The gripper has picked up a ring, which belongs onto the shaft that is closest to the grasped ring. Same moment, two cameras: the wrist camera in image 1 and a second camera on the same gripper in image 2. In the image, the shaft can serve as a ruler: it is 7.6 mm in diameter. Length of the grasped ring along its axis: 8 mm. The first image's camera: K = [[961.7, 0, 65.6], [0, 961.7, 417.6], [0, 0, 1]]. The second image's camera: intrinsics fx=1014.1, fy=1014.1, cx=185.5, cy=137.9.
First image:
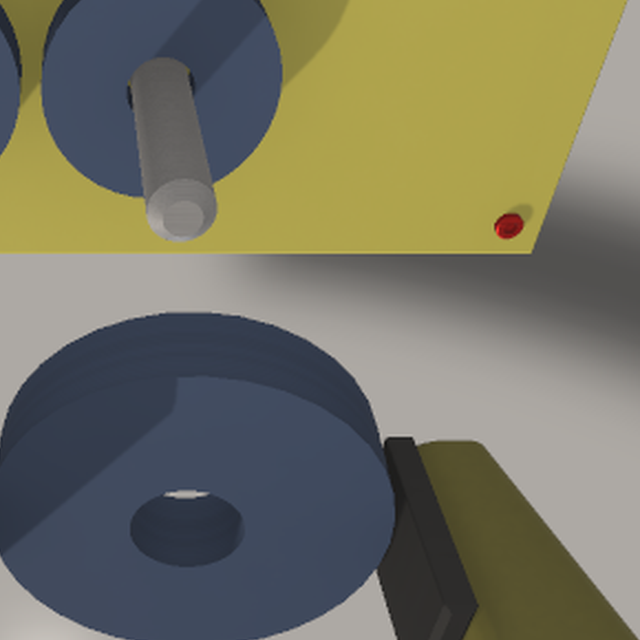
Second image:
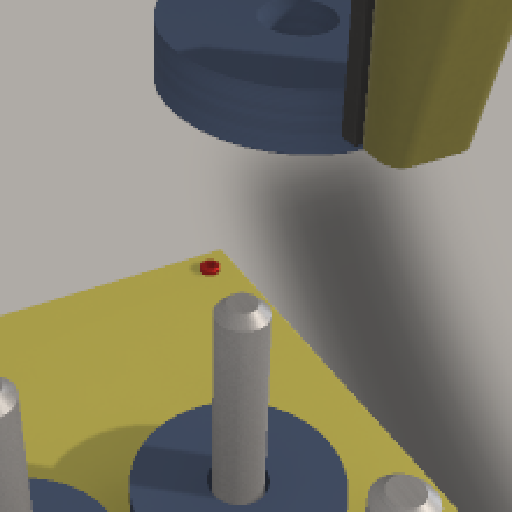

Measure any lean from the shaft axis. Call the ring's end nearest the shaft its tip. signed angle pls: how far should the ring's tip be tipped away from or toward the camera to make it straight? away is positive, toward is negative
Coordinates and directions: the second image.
-3.7°
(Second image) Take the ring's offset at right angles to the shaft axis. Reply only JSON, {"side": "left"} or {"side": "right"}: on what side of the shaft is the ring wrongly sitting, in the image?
{"side": "right"}
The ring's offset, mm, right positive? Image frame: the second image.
5 mm
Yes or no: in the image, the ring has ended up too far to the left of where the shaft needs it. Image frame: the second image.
No
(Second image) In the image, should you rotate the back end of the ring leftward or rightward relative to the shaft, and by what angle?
Leftward, 2.2°
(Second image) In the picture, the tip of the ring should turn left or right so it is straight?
right
